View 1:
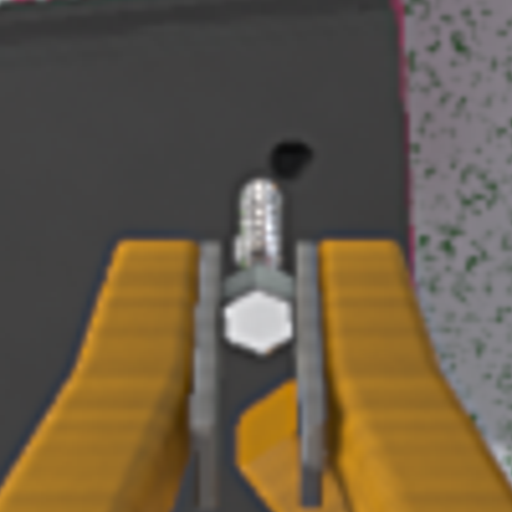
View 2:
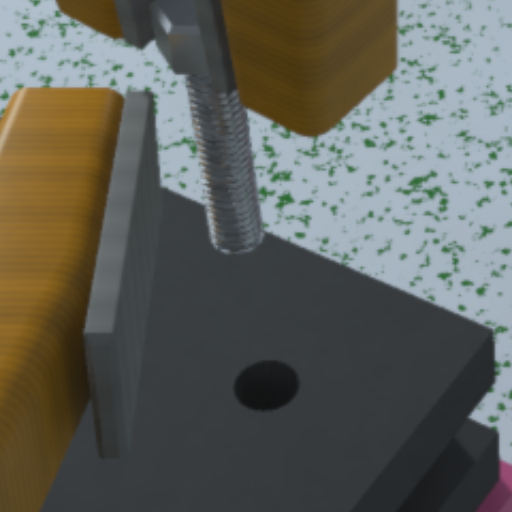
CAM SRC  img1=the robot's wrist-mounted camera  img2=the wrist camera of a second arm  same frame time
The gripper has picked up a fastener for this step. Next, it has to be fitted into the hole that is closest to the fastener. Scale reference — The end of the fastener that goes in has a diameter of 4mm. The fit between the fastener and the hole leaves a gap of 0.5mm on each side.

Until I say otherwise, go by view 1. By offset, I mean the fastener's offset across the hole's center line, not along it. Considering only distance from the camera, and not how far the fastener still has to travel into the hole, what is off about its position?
It is too close to the camera
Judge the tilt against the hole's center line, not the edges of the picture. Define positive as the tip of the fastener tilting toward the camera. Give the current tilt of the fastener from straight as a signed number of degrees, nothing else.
-2
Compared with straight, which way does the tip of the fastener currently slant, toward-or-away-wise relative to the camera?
Away from the camera
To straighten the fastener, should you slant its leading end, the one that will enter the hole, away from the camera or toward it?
toward
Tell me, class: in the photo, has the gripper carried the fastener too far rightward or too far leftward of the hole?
It has carried it too far leftward.
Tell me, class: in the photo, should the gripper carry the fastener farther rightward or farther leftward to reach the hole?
It should carry it farther rightward.
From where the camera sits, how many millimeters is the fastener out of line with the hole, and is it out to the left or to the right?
3.3 mm, to the left
